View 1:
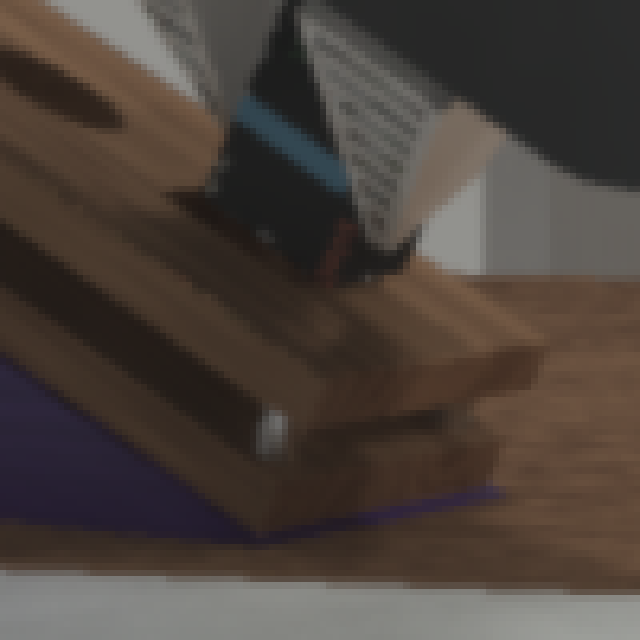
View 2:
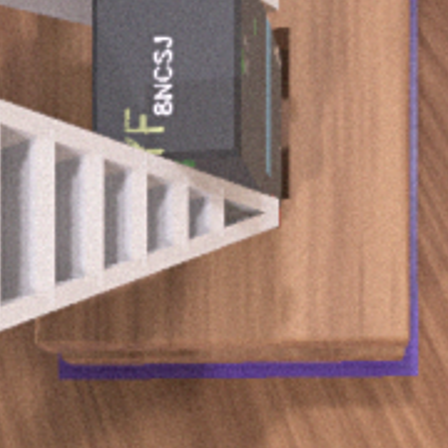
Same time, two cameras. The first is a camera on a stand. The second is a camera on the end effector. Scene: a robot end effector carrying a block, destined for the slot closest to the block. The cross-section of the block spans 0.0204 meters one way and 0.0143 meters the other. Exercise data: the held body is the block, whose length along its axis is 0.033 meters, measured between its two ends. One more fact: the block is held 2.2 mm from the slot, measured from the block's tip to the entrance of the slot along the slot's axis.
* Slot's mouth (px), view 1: (264, 233)
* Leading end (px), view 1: (300, 237)
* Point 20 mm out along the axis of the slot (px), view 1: (330, 80)
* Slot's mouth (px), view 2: (227, 115)
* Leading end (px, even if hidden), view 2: (222, 147)
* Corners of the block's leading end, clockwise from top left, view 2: (170, 73), (276, 65), (276, 224), (170, 228)
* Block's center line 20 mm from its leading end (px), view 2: (191, 95)
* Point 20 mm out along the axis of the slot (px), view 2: (207, 51)
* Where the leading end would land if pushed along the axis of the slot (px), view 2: (224, 153)
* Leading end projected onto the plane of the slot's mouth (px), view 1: (293, 254)
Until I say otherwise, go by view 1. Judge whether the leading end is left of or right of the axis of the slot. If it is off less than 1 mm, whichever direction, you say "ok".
Right
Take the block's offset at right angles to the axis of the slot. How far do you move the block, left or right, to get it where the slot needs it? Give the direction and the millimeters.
3.9 mm left
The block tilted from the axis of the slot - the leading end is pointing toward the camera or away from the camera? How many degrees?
4° away
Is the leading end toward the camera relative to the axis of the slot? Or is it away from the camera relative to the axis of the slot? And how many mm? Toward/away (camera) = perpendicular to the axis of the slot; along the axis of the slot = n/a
2.6 mm toward
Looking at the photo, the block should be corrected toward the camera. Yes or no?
No
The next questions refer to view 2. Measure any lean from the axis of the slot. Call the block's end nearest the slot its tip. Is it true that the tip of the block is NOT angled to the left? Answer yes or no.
yes
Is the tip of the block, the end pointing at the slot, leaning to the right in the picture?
Yes
